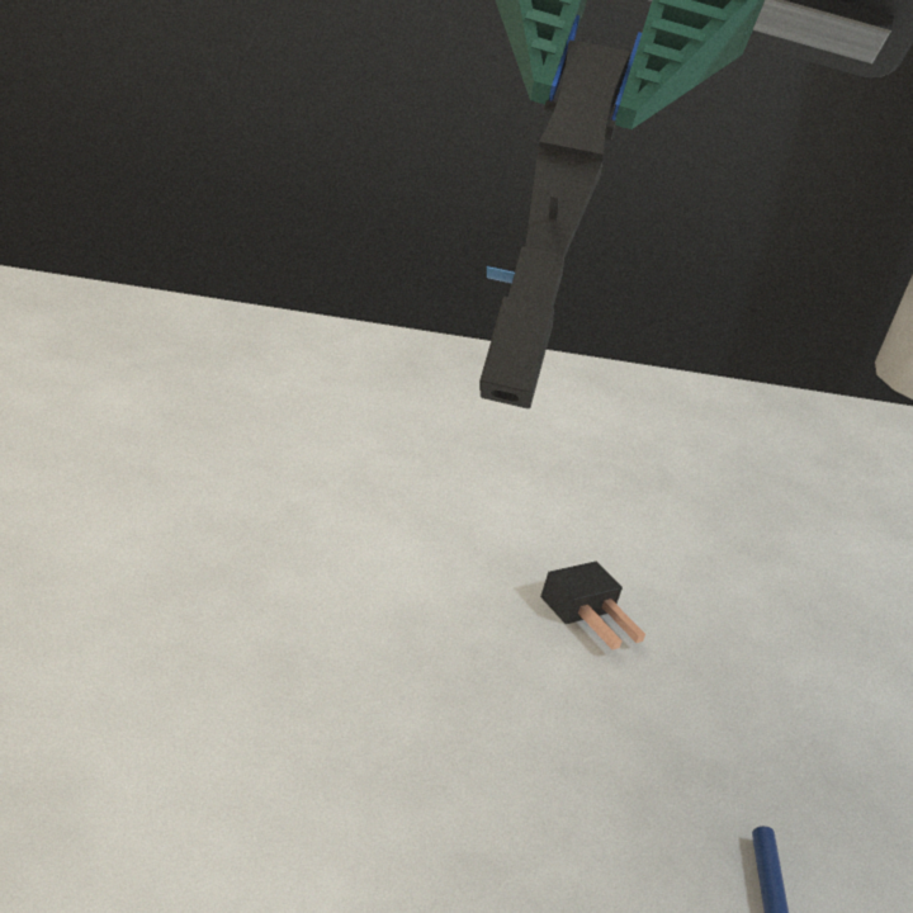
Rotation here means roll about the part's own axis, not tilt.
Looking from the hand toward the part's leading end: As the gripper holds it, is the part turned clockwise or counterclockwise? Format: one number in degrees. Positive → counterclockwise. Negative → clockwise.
-5
